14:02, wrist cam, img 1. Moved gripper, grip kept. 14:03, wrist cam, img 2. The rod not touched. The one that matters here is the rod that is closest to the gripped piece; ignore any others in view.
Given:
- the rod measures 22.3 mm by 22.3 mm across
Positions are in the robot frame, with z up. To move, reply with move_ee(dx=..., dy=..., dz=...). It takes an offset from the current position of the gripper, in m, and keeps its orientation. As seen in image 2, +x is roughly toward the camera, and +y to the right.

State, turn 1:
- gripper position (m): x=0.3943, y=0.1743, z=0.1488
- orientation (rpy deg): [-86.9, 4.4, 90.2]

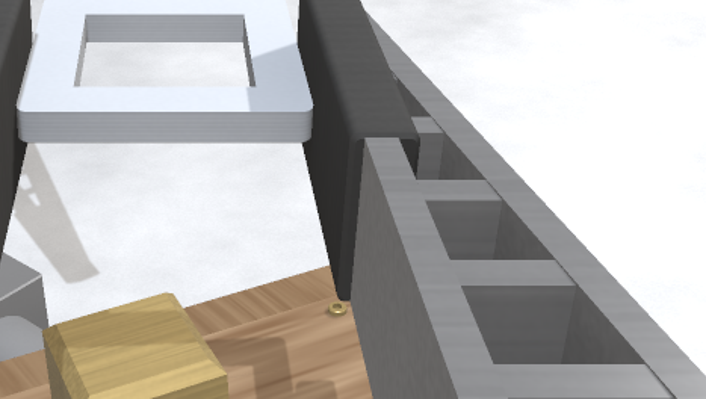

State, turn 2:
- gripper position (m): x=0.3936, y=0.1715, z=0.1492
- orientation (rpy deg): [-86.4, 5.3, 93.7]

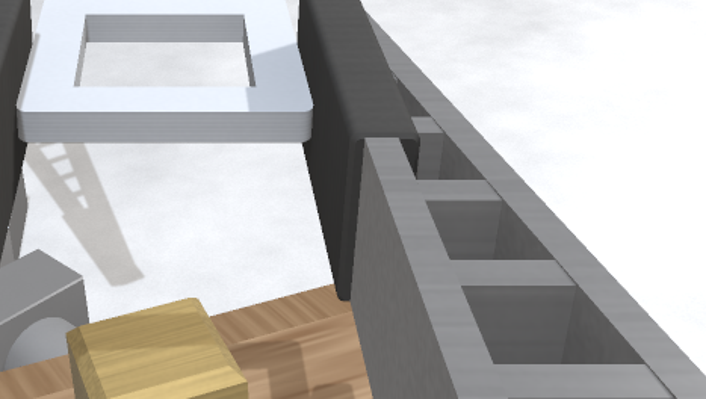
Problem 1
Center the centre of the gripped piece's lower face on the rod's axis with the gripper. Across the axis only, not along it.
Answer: move_ee(dx=0.0026, dy=-0.0059, dz=0.0000)
